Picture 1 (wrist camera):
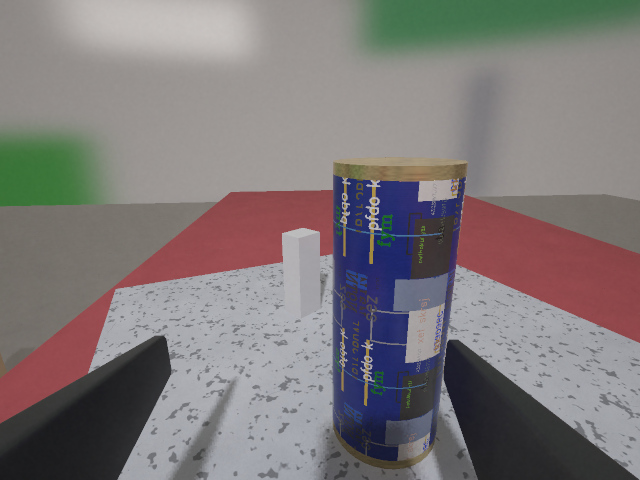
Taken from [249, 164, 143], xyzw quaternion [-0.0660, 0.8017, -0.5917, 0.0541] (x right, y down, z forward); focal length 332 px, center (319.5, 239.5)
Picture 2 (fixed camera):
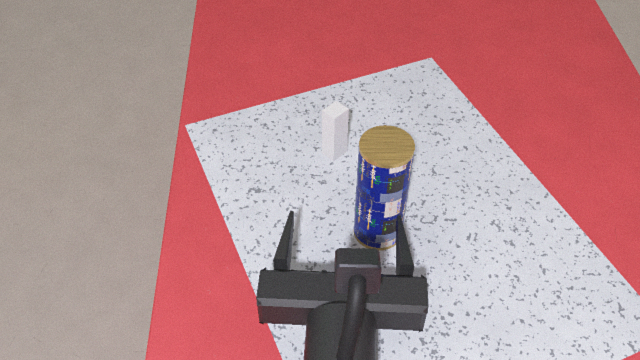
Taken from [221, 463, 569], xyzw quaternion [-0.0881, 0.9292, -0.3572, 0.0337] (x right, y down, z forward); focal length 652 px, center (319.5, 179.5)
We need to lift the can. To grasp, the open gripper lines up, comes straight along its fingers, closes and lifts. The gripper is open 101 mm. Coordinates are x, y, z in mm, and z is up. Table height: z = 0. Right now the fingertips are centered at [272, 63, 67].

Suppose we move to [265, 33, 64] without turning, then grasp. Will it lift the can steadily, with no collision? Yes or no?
No
